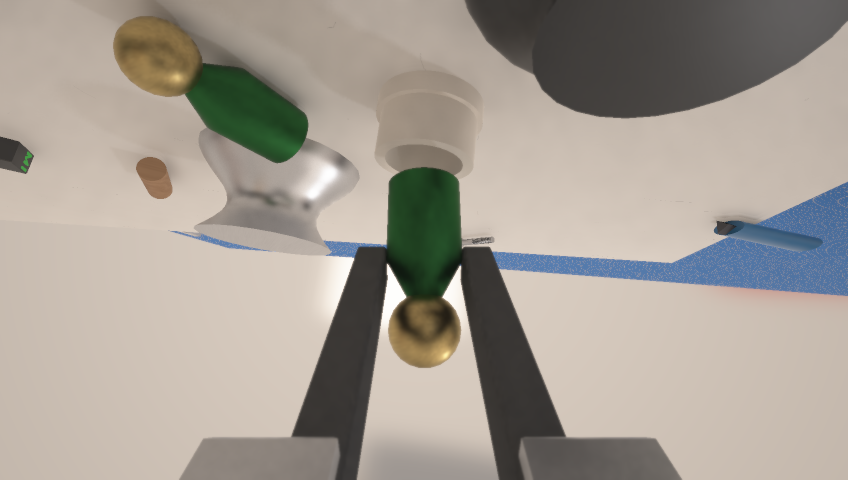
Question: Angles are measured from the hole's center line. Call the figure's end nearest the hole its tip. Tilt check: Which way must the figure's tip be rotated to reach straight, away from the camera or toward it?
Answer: The tip must be rotated 7° toward the camera.
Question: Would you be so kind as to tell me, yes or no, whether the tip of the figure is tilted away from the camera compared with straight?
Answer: Yes
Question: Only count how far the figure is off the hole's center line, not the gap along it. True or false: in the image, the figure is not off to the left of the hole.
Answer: True
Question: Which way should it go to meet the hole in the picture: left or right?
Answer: Left
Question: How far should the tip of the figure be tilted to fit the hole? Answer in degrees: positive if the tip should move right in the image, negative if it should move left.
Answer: +7°
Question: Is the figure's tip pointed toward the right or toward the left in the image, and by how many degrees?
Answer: Toward the left, 7°
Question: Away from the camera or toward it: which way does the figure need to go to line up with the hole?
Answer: away
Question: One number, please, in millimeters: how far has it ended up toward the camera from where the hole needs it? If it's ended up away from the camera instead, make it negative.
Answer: +4.9 mm
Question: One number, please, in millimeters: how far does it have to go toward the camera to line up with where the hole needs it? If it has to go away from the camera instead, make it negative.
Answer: -4.9 mm
